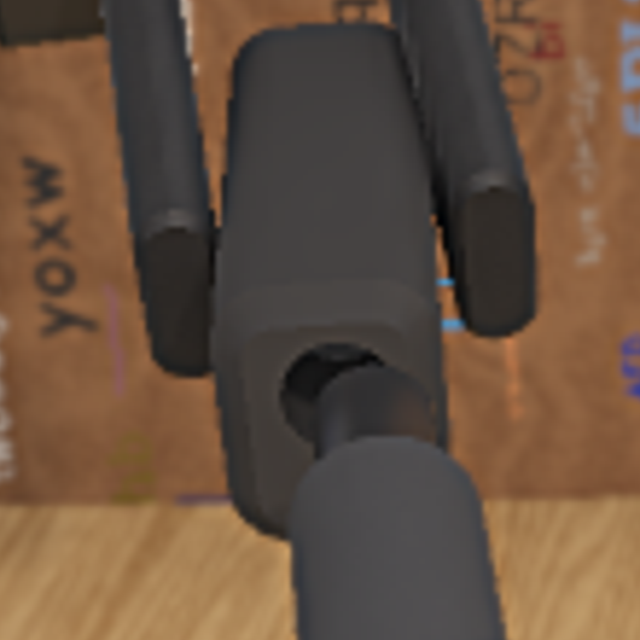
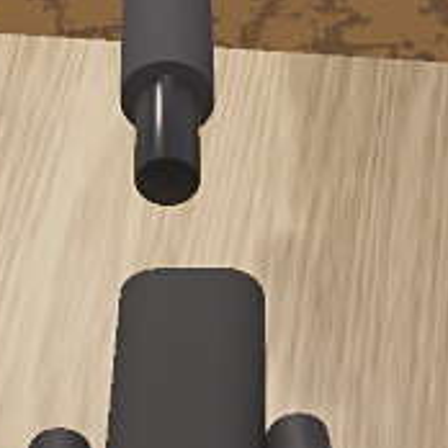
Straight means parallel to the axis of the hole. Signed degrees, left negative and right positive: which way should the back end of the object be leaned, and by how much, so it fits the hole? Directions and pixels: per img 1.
-2°
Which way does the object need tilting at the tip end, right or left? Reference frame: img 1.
Right
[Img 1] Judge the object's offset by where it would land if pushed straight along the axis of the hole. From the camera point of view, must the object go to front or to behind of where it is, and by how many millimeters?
To behind, 5.7 mm
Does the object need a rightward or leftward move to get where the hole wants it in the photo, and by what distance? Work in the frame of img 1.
Leftward, 2.4 mm
